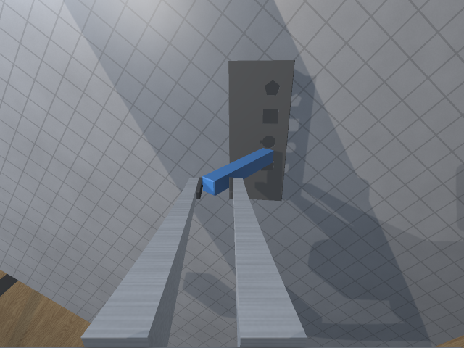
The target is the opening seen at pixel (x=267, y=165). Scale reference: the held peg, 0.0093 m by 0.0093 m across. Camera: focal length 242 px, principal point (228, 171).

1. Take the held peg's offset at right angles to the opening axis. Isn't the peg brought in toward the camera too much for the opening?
Yes

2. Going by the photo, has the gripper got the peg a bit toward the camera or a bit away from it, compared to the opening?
A bit toward the camera, 12.5 mm.

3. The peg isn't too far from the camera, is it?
No, it isn't.

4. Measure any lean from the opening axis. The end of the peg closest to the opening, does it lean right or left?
It leans right.

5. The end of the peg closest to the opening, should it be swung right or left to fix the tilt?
It should be swung left.

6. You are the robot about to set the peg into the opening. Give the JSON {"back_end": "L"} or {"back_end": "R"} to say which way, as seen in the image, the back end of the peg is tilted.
{"back_end": "L"}

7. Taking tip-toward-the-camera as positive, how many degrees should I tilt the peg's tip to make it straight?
3 degrees
